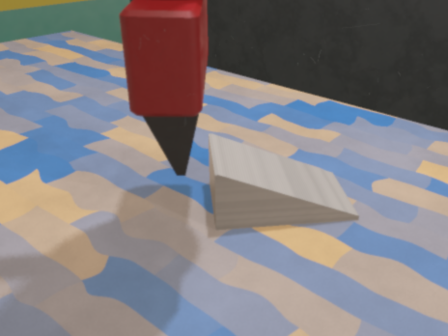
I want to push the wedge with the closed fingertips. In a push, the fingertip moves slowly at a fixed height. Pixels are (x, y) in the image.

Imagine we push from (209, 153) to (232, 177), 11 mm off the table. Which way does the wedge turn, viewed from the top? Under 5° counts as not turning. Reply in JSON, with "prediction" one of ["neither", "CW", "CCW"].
{"prediction": "CCW"}
